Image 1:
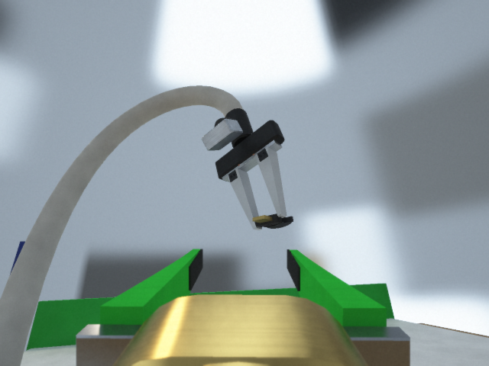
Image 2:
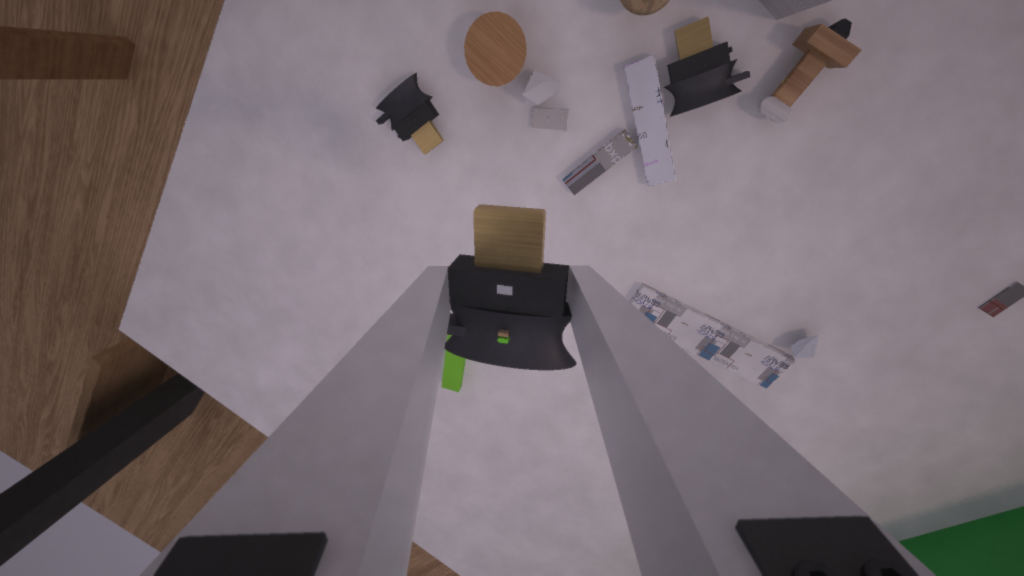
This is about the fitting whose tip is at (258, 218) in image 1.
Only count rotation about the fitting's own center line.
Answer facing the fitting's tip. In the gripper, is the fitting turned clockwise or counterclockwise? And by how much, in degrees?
Clockwise, 15°
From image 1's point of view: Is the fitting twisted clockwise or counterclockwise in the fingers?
Clockwise
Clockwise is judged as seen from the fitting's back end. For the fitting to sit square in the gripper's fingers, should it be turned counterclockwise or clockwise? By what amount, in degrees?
Clockwise, 15°
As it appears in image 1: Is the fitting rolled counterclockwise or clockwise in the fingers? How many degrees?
Clockwise, 15°
